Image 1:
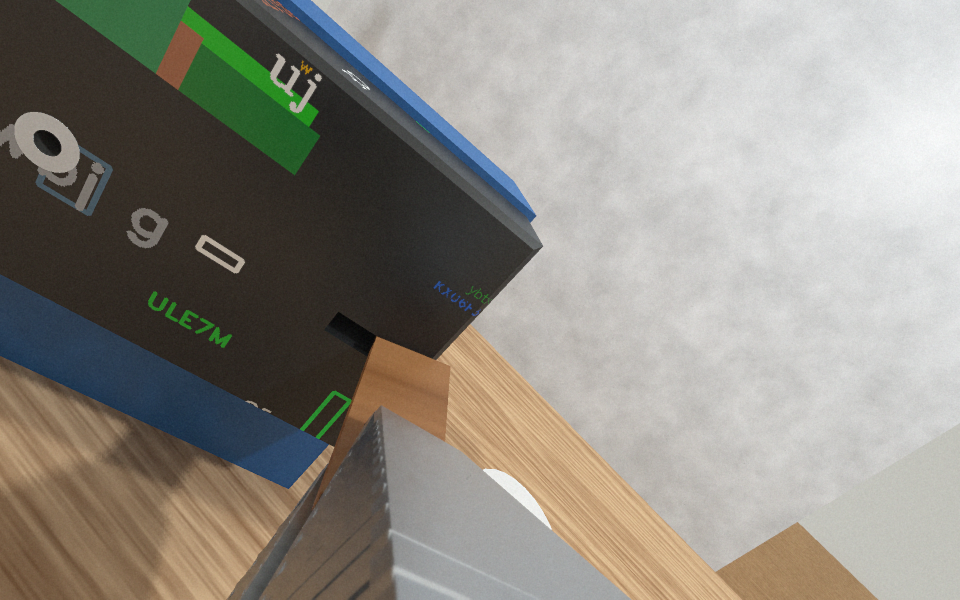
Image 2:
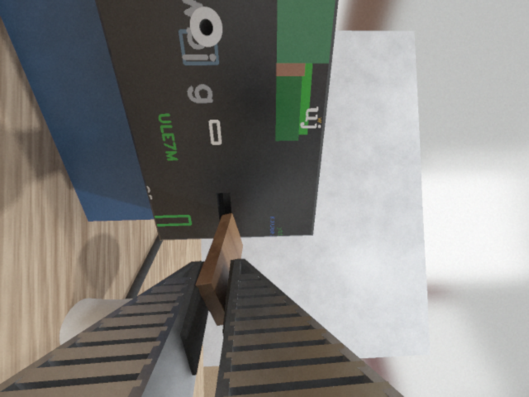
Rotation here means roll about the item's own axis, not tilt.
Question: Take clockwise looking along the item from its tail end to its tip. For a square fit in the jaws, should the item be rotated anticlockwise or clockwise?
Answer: clockwise
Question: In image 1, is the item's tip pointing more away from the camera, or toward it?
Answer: away
